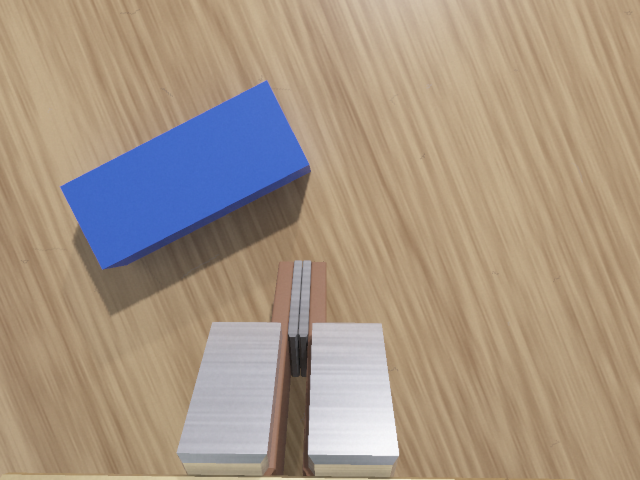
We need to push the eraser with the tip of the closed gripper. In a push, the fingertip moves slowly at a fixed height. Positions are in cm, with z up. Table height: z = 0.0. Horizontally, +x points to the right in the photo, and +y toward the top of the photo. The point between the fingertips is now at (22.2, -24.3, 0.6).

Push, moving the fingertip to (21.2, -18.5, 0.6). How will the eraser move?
It slides, and turns counterclockwise by about 45° (seen from above).

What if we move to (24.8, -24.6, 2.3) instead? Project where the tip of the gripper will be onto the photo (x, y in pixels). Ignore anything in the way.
(413, 303)
